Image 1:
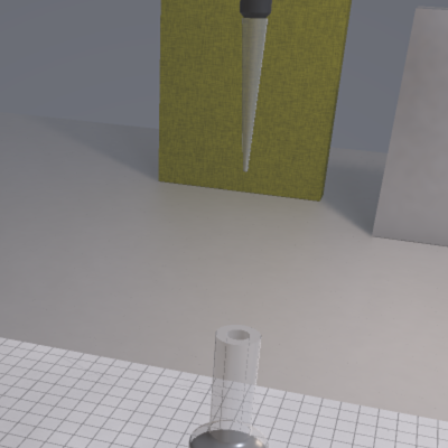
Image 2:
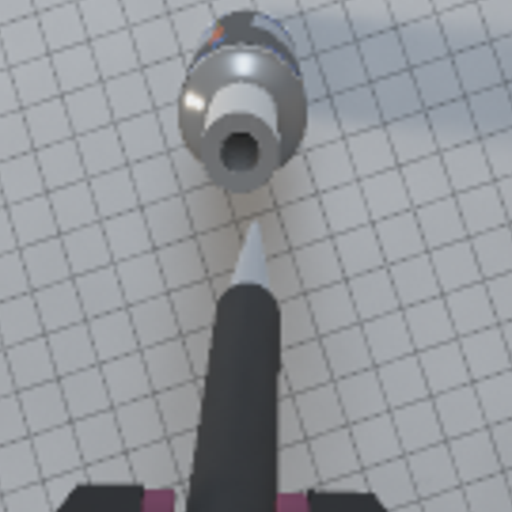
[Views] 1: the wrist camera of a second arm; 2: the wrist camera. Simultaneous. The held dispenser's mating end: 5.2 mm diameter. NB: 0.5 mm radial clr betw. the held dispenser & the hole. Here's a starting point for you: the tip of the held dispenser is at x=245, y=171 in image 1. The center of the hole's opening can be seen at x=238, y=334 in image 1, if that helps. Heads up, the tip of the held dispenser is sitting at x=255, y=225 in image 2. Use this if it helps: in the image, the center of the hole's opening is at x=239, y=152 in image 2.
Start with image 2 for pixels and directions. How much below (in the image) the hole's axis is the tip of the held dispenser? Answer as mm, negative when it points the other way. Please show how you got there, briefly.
Tip at x=255, y=225, hole at x=239, y=152
Gap along the axis ≈ 42.2 mm
Pushed straight in, it lands at x=255, y=156
Its miss has a component of 3.8 px down in the image
Scale that way ≈ 6.69 px/mm
Offset = 3.8 / 6.69 = 0.6 mm
=> 0.6

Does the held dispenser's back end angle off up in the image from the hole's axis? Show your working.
Tip at x=255, y=225
50 mm back along its center line: x=241, y=396
If it were straight, that would be at x=253, y=375
The difference has a component of 21.5 px down in the image
At about 12.44 px/mm, that's 21.5 / 12.44 = 1.7 mm
Its back end leans asin(1.7 / 50) = 2° that way, so its tip points up in the image
=> no

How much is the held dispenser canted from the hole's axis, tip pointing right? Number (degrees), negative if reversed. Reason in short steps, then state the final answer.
Tip at x=255, y=225
50 mm back along its center line: x=241, y=396
If it were straight, that would be at x=253, y=375
The difference has a component of 12.7 px left
At about 11.75 px/mm, that's 12.7 / 11.75 = 1.1 mm
Its back end leans asin(1.1 / 50) = 1° that way, so its tip points right
=> 1

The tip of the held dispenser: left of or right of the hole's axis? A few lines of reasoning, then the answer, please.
Tip at x=255, y=225, hole at x=239, y=152
Gap along the axis ≈ 42.2 mm
Pushed straight in, it lands at x=255, y=156
Its miss has a component of 16.1 px right
Scale that way ≈ 6.47 px/mm
Offset = 16.1 / 6.47 = 2.5 mm
=> right
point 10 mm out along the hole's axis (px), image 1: x=241, y=299
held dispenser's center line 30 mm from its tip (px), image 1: x=254, y=17
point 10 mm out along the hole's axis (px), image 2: x=238, y=165
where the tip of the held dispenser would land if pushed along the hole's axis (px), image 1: x=231, y=337
